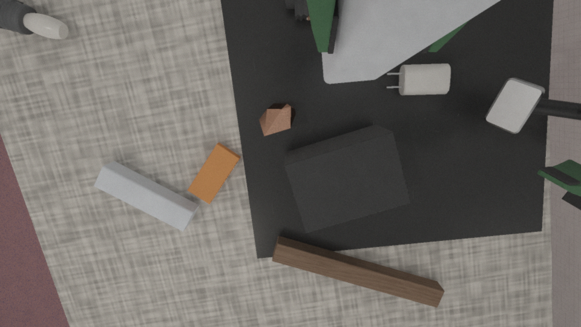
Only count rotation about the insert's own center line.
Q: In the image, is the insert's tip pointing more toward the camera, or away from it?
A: Away

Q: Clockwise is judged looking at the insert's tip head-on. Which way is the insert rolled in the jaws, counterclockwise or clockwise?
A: Clockwise

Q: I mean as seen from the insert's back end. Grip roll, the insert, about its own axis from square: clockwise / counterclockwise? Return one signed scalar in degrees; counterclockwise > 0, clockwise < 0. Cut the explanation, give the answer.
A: 5
